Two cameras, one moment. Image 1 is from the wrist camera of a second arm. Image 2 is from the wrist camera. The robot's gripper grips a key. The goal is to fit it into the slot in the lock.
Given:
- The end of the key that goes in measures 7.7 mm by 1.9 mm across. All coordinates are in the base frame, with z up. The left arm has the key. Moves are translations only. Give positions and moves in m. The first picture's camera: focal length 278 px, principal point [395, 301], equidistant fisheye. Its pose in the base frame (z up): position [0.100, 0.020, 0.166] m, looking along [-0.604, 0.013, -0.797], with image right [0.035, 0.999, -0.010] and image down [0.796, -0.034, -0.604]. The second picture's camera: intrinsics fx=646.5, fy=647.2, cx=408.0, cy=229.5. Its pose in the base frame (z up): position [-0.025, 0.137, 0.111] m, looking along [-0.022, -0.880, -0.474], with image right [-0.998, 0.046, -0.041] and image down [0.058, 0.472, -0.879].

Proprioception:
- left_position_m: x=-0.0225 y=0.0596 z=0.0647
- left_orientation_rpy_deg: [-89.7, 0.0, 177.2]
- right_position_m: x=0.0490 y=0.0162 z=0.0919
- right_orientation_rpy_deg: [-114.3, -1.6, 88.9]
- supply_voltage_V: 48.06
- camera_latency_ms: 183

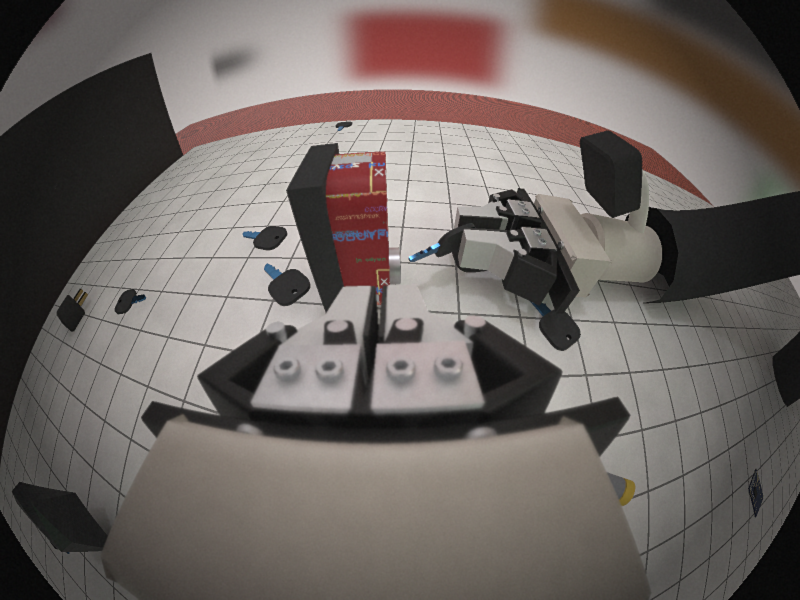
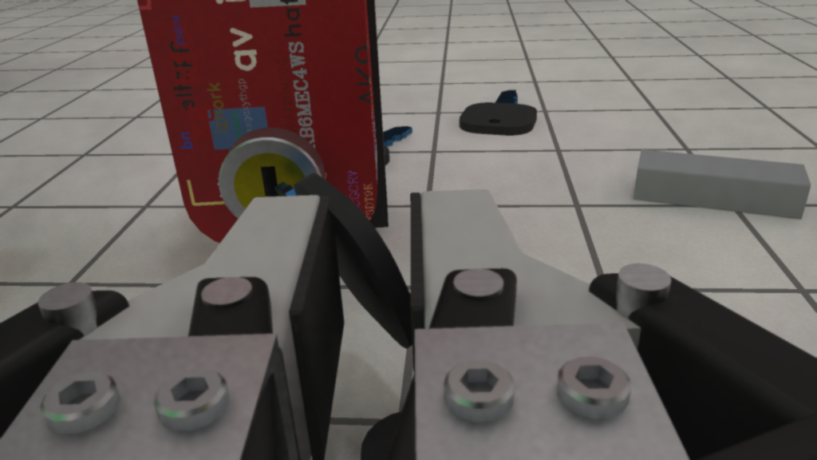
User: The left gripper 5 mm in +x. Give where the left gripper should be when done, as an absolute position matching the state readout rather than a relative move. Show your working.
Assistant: Now at x=-0.0225 y=0.0596 z=0.0647
Move by x=0.0050 y=0.0000 z=0.0000
x: -0.0225 + 0.0050 = -0.0175
y: 0.0596 + 0.0000 = 0.0596
z: 0.0647 + 0.0000 = 0.0647
Answer: x=-0.0175 y=0.0596 z=0.0647
